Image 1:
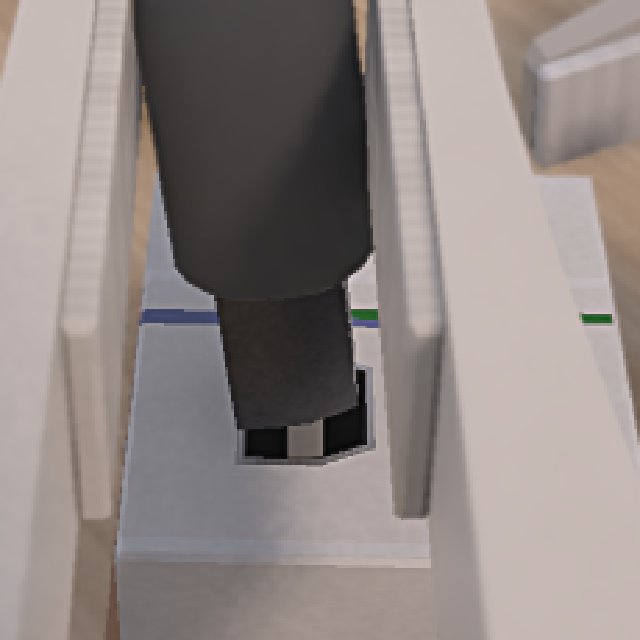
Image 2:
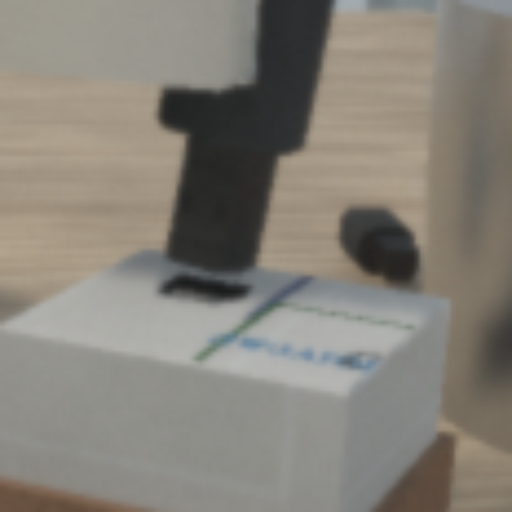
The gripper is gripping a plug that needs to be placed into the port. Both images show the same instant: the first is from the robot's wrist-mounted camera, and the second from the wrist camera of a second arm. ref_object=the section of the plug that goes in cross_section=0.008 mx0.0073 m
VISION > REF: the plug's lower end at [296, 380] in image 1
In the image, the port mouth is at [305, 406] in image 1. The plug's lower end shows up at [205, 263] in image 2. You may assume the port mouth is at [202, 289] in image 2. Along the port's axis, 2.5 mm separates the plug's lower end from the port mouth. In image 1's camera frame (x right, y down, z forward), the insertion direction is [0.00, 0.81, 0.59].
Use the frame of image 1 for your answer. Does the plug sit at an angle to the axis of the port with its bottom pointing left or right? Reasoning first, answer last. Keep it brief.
Bottom at [296, 380]
20 mm back along its center line: [259, 112]
If it were straight, that would be at [302, 134]
The difference has a component of 43.6 px left
At about 18.16 px/mm, that's 43.6 / 18.16 = 2.4 mm
Its tail end leans asin(2.4 / 20) = 7° that way, so its bottom points right
So: Right

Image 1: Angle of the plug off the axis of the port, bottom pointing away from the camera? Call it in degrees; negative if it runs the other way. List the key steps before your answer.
If it were straight, the plug would be seen about 41° from end-on
It's seen about 47° from end-on
Its tail end leans 47 - 41 = 6° farther from the camera, so its bottom points closer to the camera
So: -6
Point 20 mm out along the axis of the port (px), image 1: [312, 166]
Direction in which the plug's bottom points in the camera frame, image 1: [0.12, 0.86, 0.50]
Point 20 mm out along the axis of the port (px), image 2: [214, 78]
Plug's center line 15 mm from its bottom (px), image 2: [236, 106]
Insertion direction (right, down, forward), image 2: [-0.06, 0.93, 0.36]
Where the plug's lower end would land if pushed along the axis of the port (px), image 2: [203, 288]
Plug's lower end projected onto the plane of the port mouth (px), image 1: [296, 407]
